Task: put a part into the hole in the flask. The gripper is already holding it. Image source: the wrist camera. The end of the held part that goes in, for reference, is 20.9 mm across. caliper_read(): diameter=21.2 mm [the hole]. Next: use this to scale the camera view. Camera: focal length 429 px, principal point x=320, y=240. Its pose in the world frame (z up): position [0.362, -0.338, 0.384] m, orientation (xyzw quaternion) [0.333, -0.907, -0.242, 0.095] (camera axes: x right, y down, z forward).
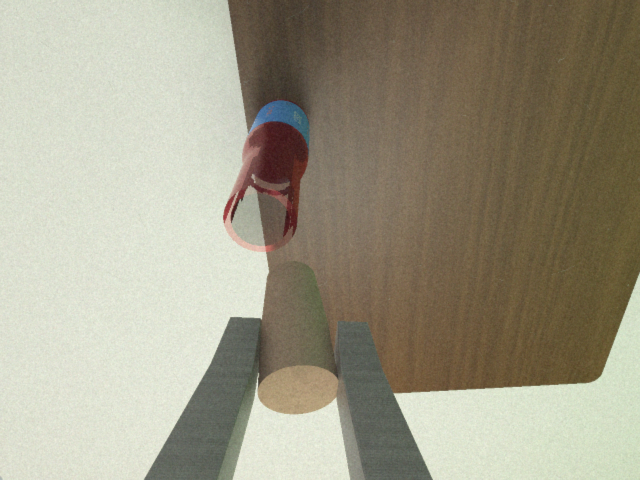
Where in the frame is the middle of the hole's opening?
x=260, y=220

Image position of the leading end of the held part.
x=291, y=279

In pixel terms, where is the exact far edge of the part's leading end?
x=287, y=297

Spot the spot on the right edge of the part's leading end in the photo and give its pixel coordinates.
x=315, y=281

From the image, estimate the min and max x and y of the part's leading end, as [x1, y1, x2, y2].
[266, 261, 315, 297]

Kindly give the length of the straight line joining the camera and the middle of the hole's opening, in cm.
15.5 cm

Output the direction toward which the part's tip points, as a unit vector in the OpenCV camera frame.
[-0.10, -0.60, 0.80]

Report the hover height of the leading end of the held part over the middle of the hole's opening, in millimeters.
13 mm

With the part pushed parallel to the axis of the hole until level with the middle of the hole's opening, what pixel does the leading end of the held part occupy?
x=292, y=260

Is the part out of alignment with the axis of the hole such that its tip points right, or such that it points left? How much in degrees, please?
Left, 6°

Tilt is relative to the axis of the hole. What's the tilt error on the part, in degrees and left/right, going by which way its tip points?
6° left

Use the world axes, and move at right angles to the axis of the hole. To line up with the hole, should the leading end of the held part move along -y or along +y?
-y

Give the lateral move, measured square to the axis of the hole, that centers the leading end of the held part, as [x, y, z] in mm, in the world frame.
[19.3, -5.6, 0.0]

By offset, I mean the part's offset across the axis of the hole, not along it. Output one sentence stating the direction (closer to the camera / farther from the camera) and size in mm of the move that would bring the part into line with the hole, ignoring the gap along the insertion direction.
Move it 15 mm closer to the camera.

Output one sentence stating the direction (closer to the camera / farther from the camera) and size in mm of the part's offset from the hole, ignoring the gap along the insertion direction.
The part is 15 mm farther from the camera.

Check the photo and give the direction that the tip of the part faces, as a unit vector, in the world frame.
[0.15, -0.03, -0.99]

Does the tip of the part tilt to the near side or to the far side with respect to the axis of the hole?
Near side

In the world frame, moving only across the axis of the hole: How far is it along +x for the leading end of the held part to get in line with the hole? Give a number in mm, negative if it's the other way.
19

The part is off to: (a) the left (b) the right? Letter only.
b

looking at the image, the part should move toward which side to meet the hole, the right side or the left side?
the left side
